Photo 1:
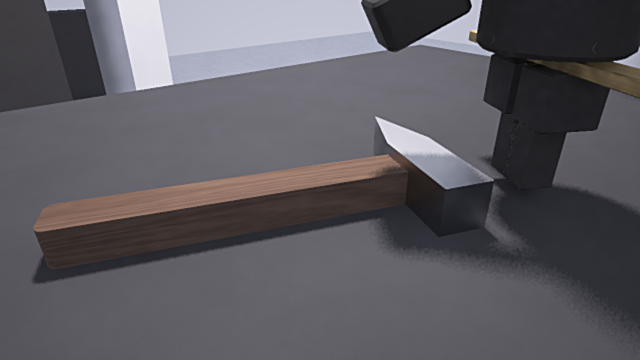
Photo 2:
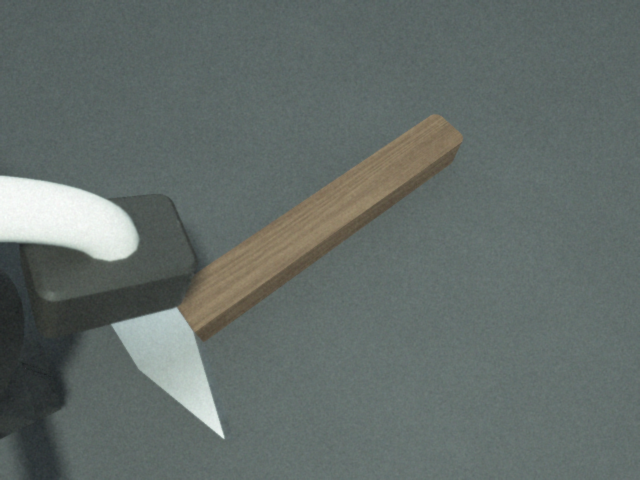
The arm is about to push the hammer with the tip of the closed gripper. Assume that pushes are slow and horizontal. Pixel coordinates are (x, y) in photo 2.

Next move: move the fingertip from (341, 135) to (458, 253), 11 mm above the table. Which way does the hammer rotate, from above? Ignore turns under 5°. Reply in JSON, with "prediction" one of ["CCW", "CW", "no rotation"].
{"prediction": "CW"}
